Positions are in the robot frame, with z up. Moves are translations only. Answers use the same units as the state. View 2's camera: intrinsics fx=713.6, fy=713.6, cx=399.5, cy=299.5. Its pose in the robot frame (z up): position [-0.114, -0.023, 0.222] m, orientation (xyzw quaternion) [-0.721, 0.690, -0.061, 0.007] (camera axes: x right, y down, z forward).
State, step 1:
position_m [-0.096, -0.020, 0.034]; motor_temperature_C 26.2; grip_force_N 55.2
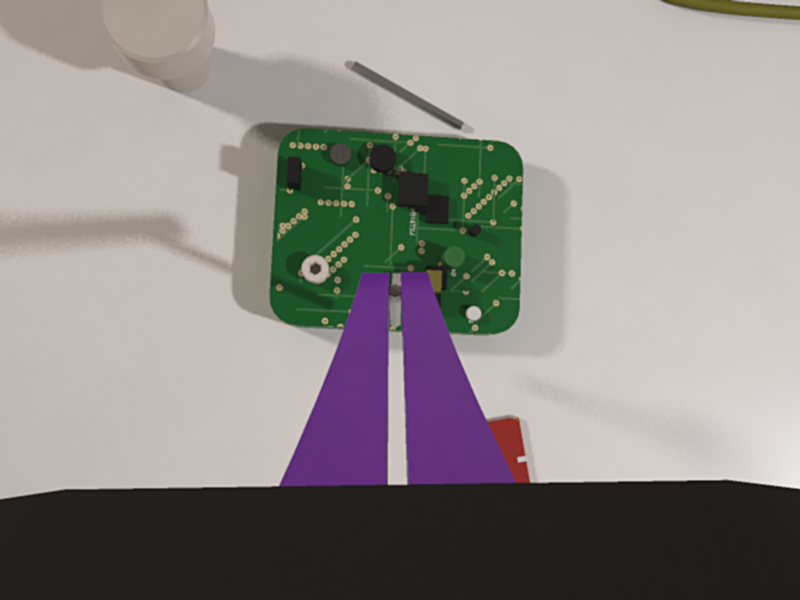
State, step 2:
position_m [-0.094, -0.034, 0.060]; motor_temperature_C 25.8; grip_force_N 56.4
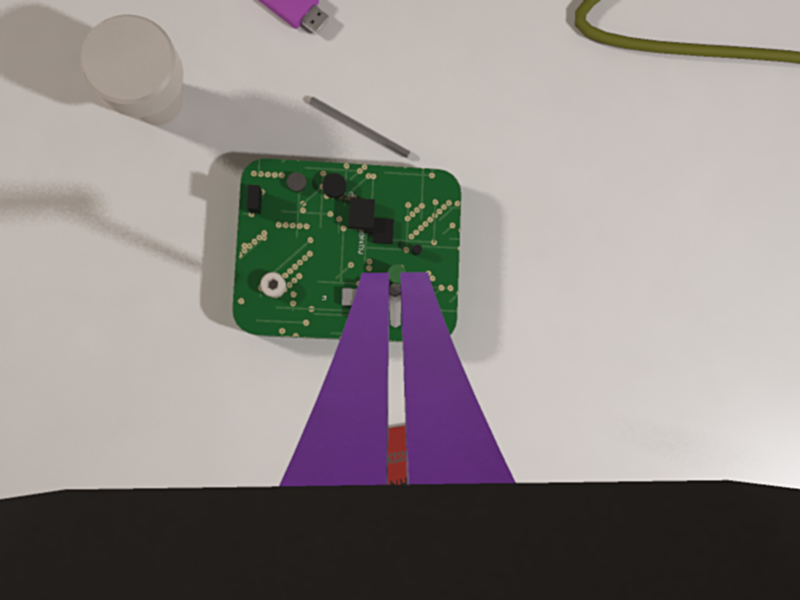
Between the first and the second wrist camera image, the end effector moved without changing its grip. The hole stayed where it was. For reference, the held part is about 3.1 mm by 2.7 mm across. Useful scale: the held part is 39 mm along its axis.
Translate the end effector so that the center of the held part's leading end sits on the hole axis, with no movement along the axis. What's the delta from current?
[0.013, 0.037, 0.000]

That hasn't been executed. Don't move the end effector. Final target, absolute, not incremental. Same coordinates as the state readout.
[-0.094, -0.034, 0.060]
